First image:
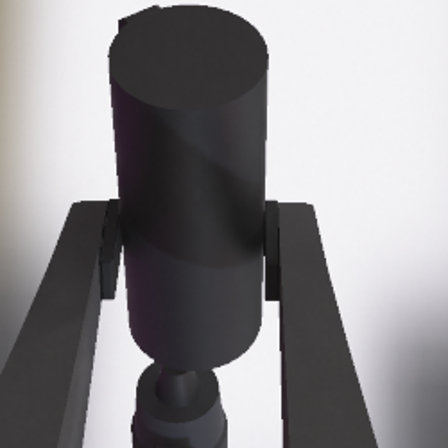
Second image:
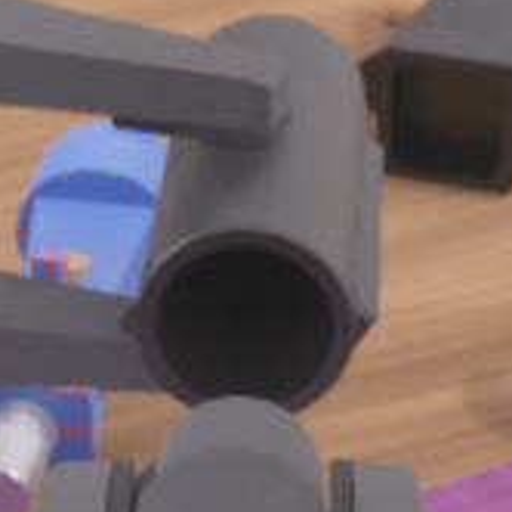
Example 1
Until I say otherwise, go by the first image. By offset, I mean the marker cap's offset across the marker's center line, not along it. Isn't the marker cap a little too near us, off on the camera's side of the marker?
Yes
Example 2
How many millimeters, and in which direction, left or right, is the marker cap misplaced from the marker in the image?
2.8 mm, right
